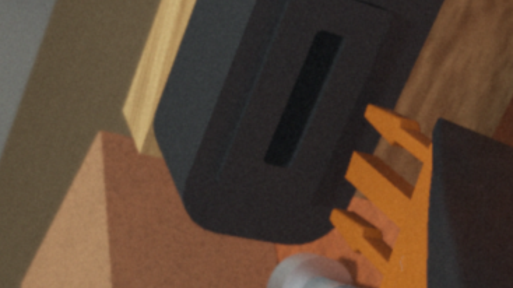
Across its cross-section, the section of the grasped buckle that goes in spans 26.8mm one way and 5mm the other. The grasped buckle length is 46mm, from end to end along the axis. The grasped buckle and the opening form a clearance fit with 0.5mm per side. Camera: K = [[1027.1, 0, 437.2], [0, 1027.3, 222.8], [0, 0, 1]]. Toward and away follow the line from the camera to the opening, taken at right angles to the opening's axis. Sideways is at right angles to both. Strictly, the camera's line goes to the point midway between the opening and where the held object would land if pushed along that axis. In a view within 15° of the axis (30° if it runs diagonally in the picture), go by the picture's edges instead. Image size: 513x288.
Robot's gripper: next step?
Swing the grasped buckle's back end 7 deg left and 5 deg away from the camera, pivoting on its tip. Move the grasped buckle 1.8 mm left and 16.5 mm toward the camera. Then push it straight in.
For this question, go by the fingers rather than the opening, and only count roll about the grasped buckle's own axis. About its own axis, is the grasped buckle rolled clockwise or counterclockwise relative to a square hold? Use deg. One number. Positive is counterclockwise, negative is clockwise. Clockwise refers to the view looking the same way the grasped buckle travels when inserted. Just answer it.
0
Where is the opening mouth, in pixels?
(303, 101)
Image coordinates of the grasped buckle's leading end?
(360, 165)
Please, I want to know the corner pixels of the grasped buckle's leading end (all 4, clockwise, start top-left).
(368, 103), (391, 109), (352, 224), (329, 220)
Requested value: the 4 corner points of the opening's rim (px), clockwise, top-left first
(318, 28), (347, 37), (290, 169), (261, 163)
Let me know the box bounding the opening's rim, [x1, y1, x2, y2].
[261, 28, 347, 169]
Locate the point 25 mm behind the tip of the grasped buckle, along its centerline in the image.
(419, 218)
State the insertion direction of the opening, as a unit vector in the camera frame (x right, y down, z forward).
[-0.40, -0.54, 0.74]
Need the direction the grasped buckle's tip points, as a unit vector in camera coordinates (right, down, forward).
[-0.47, -0.41, 0.78]
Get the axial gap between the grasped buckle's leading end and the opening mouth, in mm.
3.7 mm
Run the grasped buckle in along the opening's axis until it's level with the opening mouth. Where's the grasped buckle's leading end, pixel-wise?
(353, 155)
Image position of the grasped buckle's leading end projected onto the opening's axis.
(310, 110)
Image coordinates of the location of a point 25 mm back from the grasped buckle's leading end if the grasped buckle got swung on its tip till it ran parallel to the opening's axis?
(410, 236)
